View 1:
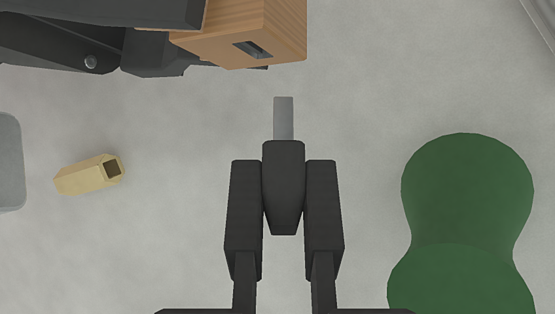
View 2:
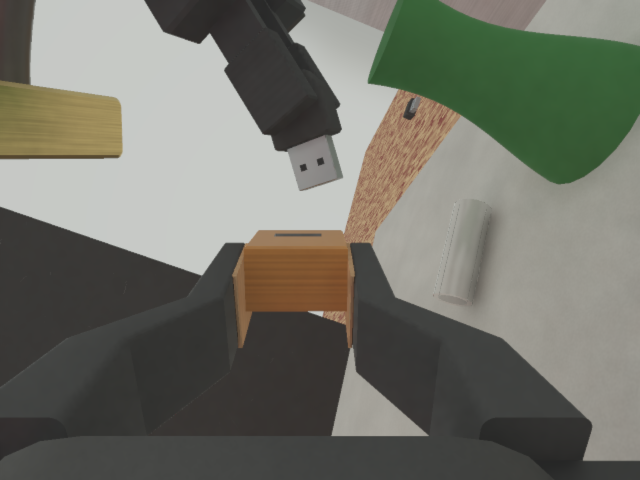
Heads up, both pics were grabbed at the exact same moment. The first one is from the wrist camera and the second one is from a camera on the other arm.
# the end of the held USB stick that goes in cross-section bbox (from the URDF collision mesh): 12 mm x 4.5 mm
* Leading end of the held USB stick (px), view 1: (283, 108)
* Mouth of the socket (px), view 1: (253, 50)
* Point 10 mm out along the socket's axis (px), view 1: (253, 93)
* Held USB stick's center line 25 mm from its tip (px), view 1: (283, 210)
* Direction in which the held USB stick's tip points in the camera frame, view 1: [0.00, -0.93, 0.37]
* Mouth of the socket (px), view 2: (297, 234)
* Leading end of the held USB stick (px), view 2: (321, 184)
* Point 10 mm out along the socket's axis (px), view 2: (297, 197)
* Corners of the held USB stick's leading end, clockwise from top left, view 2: (298, 191), (337, 178), (344, 178), (306, 190)
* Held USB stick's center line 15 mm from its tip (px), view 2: (305, 131)
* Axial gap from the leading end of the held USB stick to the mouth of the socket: 12.9 mm
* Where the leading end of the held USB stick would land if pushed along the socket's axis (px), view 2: (321, 231)
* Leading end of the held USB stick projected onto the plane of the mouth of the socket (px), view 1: (283, 55)

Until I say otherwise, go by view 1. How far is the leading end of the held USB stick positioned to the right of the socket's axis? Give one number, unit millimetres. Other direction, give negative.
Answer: 7.0

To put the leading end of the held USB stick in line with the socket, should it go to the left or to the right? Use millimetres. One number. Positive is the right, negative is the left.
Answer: -7.0

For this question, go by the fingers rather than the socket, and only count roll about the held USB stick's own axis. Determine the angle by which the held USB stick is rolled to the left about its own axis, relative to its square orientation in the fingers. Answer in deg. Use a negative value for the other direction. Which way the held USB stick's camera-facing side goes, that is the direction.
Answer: 0

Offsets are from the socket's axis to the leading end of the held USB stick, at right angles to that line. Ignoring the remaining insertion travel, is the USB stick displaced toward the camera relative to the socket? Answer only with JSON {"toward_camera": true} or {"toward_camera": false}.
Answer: {"toward_camera": false}

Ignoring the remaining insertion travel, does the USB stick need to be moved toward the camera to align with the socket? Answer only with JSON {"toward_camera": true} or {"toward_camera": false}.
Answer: {"toward_camera": true}

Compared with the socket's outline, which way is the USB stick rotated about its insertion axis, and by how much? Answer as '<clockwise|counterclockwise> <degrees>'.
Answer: clockwise 24

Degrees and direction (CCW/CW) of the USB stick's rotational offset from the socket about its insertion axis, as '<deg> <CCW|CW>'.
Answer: 24 CW

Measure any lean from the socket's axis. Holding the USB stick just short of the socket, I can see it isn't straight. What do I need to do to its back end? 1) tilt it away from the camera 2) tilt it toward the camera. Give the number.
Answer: 1

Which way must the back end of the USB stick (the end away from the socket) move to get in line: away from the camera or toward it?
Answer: Away from the camera

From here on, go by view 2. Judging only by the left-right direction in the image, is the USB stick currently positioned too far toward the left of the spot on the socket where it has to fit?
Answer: No

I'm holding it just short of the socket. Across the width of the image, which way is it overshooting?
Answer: To the right.
